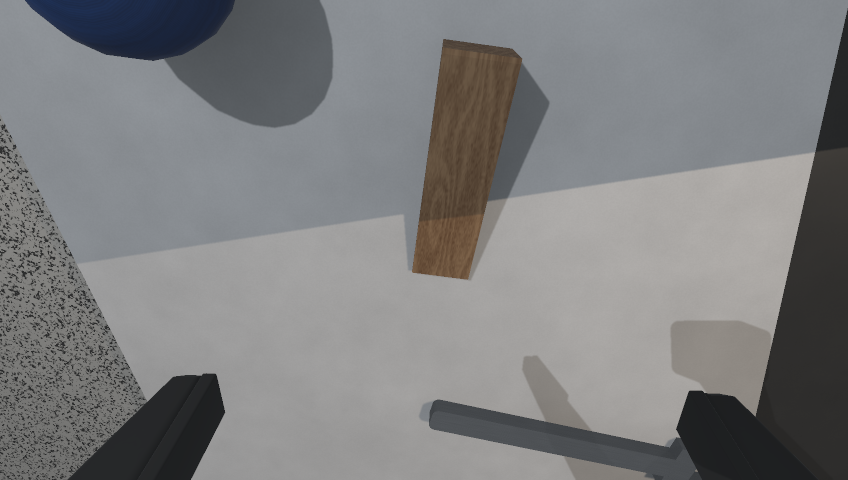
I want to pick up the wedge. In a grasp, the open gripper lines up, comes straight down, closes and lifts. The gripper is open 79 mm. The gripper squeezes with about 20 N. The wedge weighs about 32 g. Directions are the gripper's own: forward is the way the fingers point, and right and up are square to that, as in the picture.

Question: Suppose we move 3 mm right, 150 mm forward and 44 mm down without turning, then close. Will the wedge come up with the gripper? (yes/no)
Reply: yes

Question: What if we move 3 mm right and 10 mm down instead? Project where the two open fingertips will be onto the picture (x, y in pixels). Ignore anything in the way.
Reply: [248, 432] and [686, 448]
